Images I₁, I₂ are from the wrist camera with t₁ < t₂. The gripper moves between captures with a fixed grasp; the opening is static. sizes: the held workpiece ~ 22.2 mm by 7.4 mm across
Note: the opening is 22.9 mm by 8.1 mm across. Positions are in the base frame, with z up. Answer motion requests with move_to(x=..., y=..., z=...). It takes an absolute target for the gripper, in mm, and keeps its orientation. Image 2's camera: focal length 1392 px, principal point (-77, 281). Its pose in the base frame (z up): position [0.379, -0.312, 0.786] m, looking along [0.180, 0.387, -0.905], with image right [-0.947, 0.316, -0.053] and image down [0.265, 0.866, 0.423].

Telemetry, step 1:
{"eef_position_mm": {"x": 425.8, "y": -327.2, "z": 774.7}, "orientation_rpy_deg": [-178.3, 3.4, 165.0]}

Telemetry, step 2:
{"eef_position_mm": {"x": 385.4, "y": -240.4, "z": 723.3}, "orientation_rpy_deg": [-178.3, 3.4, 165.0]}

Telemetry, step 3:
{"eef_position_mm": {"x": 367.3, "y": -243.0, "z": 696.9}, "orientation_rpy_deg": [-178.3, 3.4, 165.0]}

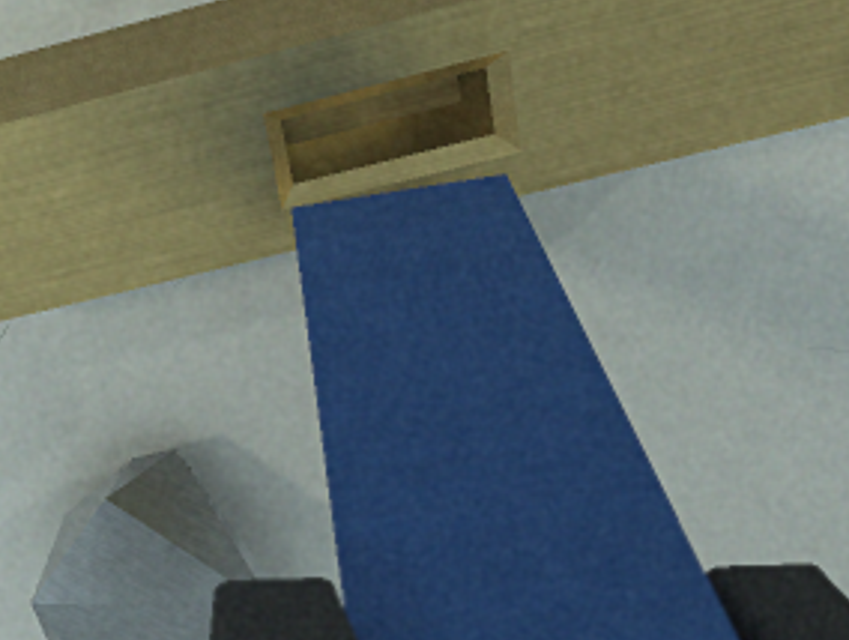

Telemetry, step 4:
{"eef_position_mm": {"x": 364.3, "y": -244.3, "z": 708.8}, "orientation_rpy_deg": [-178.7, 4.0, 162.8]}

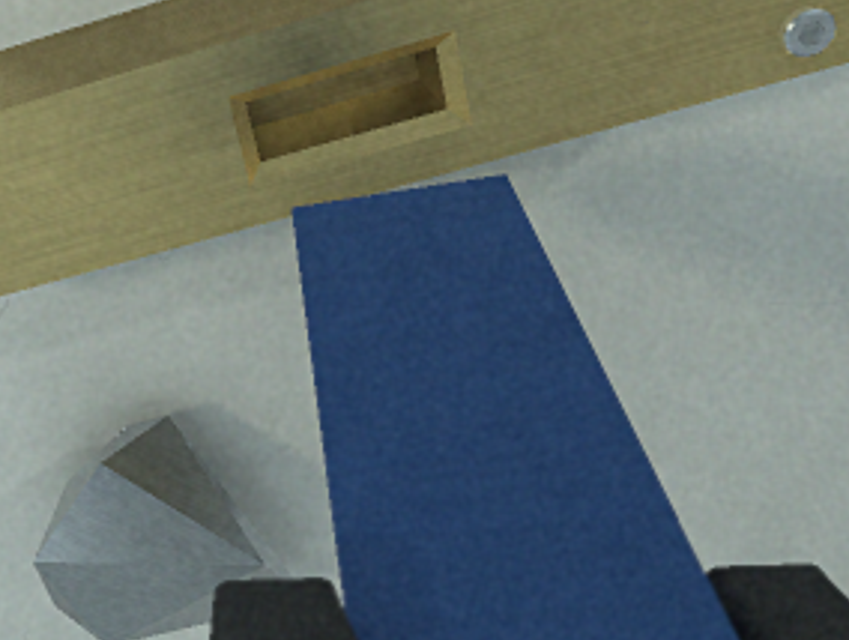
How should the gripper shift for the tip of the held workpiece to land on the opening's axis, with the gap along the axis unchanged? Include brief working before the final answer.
Now at {"x": 364.3, "y": -244.3, "z": 708.8}
Move by {"x": -0.3, "y": -6.0, "z": 0.0}
x: 364.3 - 0.3 = 364.0
y: -244.3 - 6.0 = -250.3
z: 708.8 + 0.0 = 708.8
So: move_to(x=364.0, y=-250.3, z=708.8)
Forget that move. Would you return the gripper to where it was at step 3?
move_to(x=367.3, y=-243.0, z=696.9)
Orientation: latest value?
[-178.7, 4.0, 162.8]
